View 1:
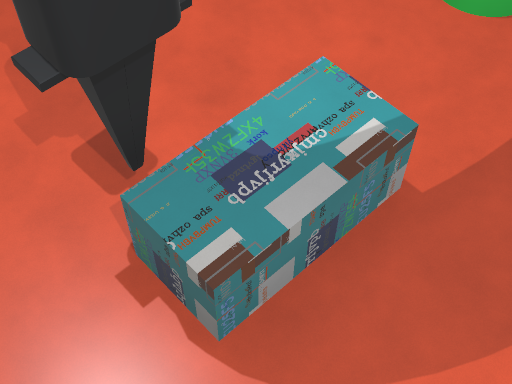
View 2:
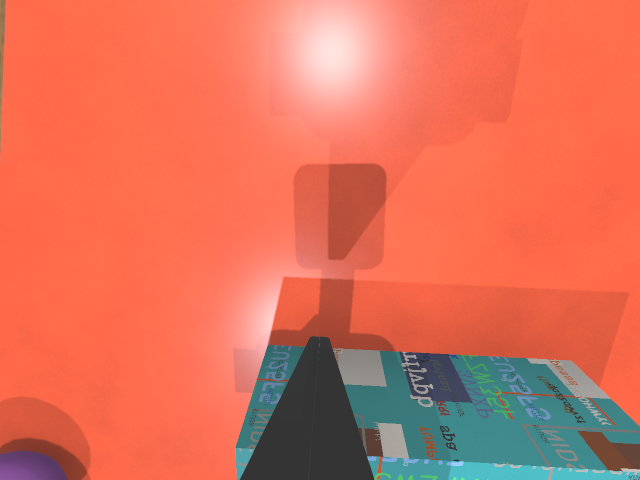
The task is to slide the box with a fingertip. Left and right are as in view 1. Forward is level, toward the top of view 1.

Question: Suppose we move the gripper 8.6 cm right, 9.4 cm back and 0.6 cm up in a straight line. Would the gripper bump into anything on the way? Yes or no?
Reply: Yes
